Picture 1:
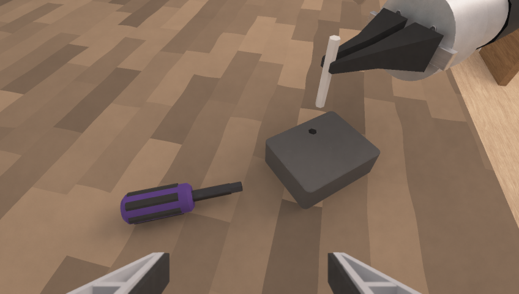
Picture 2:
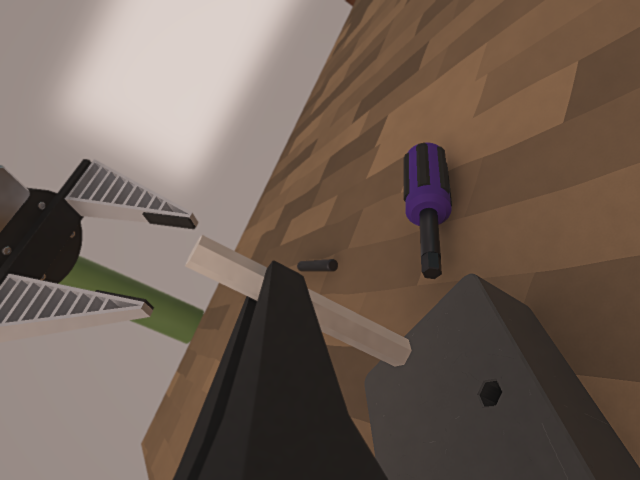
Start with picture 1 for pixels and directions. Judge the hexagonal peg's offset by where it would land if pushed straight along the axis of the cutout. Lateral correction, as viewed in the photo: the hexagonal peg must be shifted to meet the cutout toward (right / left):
Left
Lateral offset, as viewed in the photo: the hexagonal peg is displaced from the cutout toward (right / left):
Right
